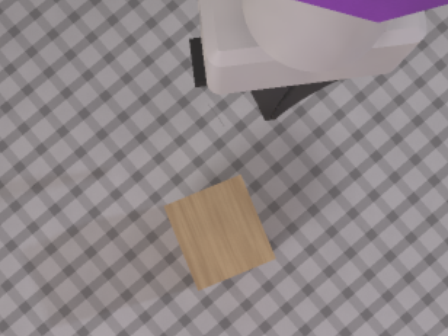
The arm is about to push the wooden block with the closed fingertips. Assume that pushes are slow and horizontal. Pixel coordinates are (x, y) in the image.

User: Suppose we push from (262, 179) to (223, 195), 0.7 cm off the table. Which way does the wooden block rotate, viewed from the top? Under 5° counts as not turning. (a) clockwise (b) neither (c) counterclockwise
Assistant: c
